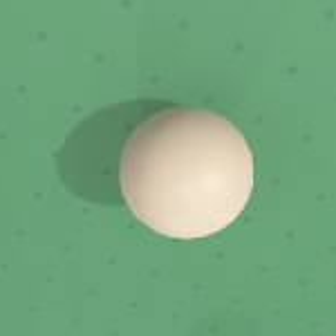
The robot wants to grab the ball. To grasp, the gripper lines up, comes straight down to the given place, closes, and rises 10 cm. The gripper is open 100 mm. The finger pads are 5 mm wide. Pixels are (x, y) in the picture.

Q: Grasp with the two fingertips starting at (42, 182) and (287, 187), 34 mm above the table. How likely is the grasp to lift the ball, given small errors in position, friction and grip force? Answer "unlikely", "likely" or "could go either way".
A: could go either way
